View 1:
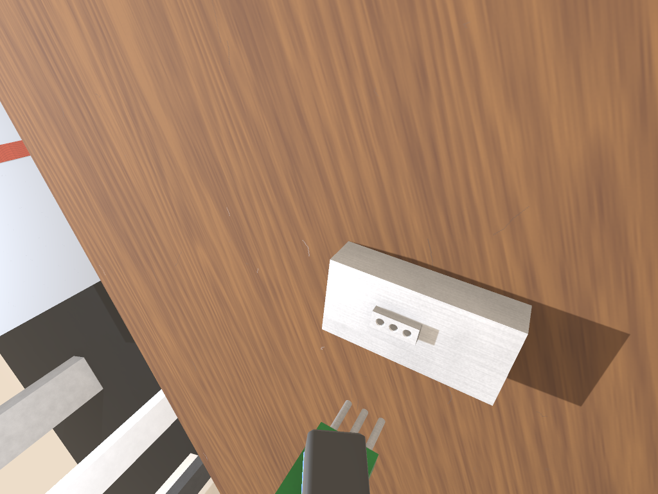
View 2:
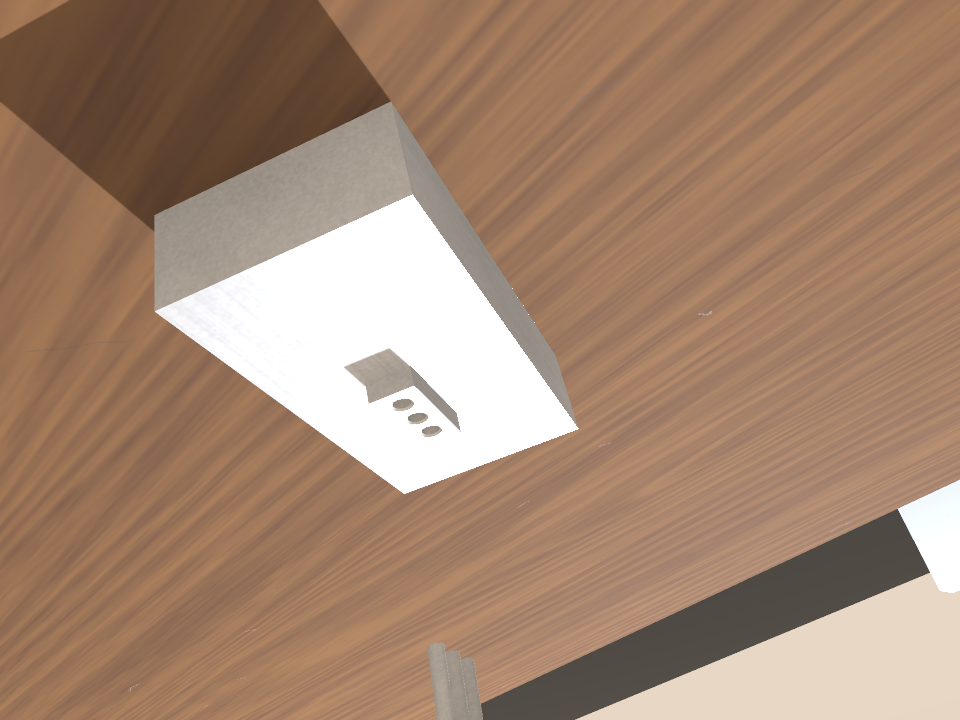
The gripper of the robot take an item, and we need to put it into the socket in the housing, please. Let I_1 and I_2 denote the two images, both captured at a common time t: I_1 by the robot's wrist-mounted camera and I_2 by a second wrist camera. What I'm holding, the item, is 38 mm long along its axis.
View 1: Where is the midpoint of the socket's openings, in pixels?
[393, 328]

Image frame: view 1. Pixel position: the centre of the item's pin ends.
[365, 411]

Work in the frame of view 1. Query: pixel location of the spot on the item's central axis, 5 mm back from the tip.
[357, 425]

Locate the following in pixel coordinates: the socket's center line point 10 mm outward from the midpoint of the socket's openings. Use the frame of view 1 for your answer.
[383, 345]

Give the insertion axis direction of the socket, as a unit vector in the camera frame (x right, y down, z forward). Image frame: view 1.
[0.46, -0.43, 0.77]

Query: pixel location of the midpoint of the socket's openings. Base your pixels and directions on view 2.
[417, 418]

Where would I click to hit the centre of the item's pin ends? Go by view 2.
[451, 652]

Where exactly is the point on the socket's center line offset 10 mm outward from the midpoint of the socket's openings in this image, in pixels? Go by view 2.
[428, 477]

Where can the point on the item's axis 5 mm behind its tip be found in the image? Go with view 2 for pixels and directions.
[457, 694]

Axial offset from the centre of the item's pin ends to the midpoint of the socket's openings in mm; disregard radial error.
36 mm

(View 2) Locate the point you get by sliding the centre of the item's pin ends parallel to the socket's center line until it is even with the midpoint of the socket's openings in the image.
[405, 405]

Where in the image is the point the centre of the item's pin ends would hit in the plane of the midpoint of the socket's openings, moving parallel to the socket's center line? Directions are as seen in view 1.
[405, 333]

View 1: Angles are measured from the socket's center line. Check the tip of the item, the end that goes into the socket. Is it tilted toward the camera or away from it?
Away from it

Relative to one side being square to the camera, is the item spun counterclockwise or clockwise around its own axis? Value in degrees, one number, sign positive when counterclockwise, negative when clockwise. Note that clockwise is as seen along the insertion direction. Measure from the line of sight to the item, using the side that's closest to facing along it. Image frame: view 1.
8
